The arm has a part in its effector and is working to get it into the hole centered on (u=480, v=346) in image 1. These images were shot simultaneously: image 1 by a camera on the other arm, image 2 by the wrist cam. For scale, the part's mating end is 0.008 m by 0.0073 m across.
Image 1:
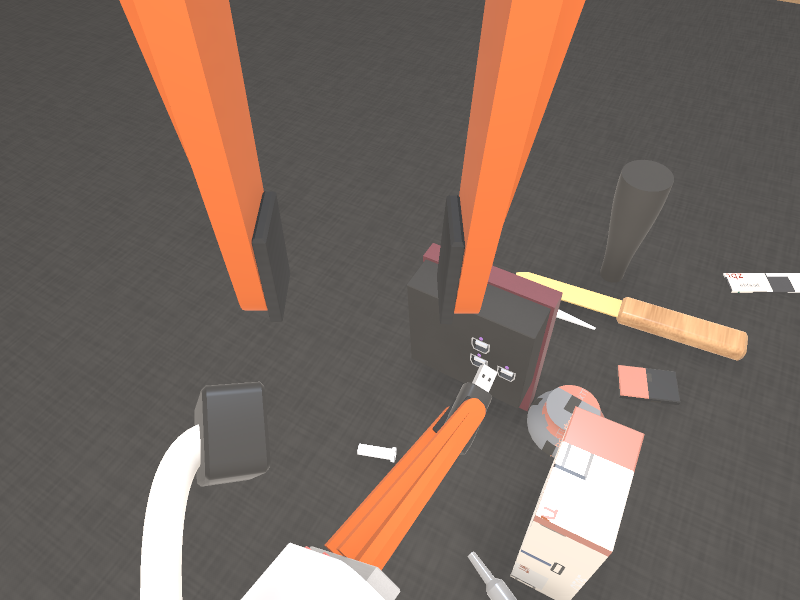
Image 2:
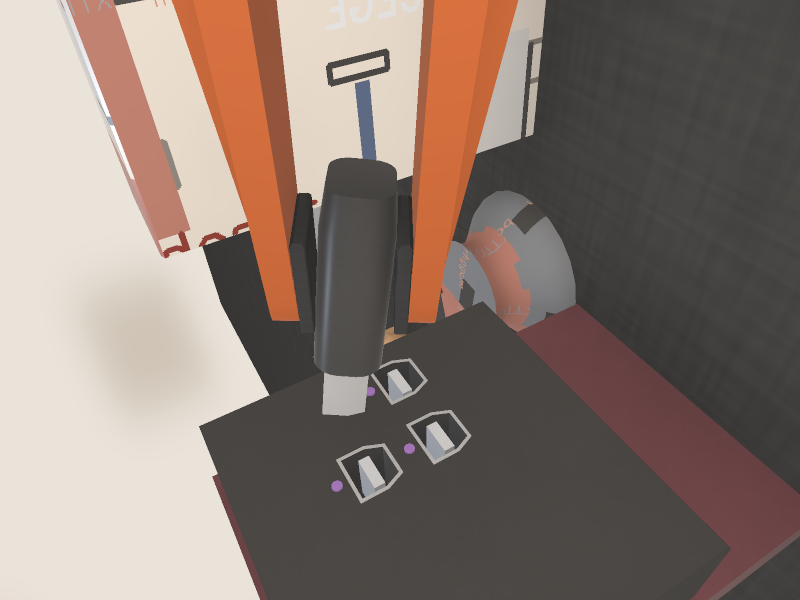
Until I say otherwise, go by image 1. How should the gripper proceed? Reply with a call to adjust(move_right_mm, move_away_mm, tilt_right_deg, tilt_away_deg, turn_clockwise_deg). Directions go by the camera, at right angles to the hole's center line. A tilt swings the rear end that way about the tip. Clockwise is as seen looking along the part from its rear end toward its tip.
adjust(-8.7, 1.8, -5, -10, -29)
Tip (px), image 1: (487, 368)
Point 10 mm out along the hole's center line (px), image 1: (471, 360)
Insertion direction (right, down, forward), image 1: [0.51, -0.68, 0.53]
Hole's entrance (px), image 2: (371, 469)
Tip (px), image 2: (344, 399)
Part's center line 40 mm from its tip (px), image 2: (360, 196)
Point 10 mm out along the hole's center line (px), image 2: (367, 437)
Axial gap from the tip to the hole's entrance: 10 mm
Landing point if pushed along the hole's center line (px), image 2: (349, 433)
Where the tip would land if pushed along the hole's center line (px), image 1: (496, 353)
